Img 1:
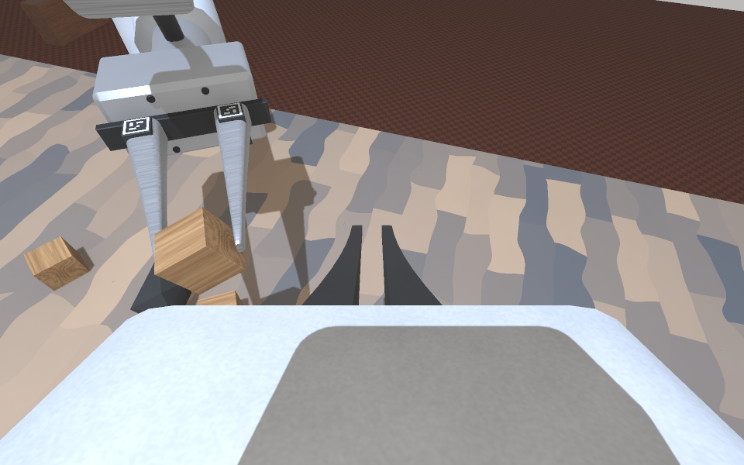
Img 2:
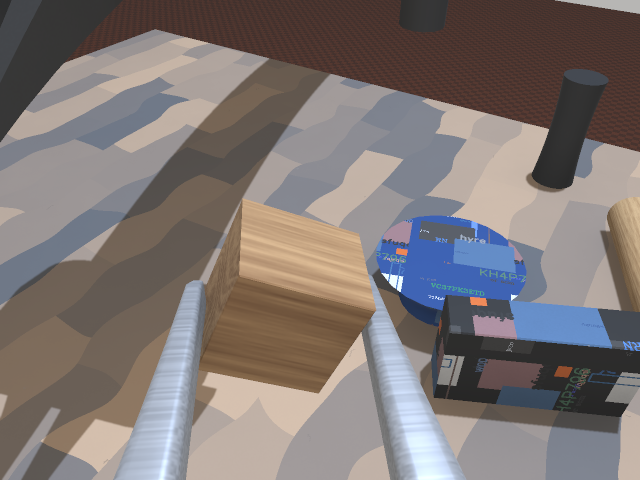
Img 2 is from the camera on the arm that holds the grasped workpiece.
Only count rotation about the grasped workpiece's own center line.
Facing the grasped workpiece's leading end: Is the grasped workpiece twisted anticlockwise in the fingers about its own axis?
Yes
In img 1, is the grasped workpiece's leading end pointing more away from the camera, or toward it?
Toward
